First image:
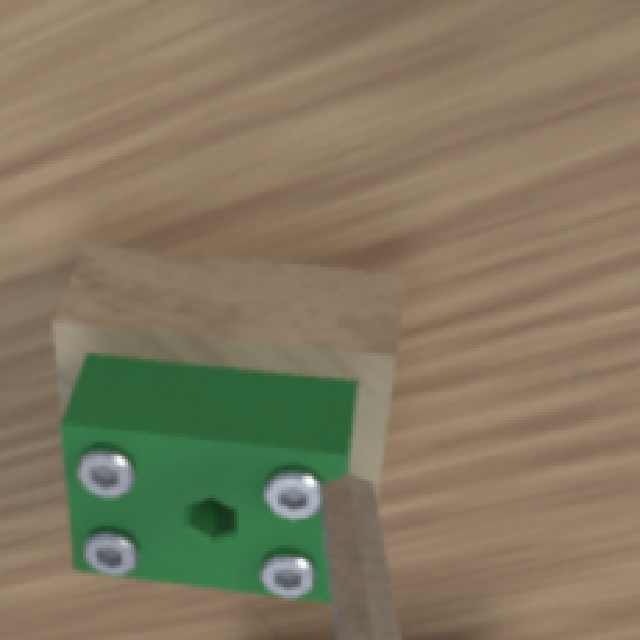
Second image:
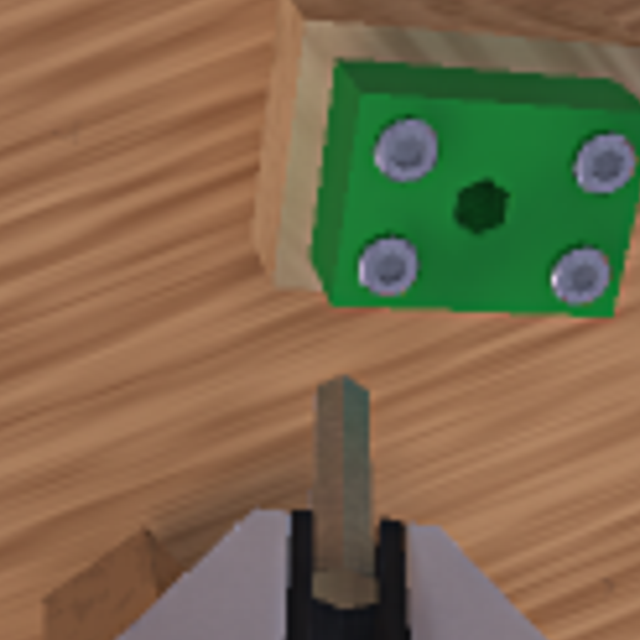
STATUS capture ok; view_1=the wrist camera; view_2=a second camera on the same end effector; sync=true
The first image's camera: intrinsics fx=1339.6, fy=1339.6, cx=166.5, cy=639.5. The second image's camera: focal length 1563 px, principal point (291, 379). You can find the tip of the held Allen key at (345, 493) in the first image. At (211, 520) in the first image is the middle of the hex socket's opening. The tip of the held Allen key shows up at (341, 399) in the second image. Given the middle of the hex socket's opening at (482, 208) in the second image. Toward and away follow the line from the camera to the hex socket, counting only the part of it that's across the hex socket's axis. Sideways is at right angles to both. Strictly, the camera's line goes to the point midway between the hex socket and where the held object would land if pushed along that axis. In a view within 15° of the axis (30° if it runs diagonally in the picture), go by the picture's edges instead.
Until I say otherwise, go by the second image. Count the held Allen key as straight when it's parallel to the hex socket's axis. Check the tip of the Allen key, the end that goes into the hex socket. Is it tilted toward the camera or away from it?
Away from it
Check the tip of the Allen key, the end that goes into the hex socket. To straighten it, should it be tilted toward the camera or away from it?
Toward the camera
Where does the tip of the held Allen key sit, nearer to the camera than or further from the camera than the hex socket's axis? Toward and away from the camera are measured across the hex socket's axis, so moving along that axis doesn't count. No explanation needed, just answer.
further
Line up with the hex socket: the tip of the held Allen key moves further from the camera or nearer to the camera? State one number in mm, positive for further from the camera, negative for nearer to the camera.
-4.6
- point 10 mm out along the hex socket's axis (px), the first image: (196, 578)
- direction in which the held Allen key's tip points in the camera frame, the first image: [-0.01, -0.74, 0.67]
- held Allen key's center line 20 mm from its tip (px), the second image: (340, 492)
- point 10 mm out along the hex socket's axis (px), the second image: (509, 241)
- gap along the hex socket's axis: 12.5 mm
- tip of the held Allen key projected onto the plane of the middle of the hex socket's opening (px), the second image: (319, 348)
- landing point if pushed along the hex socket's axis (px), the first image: (357, 418)
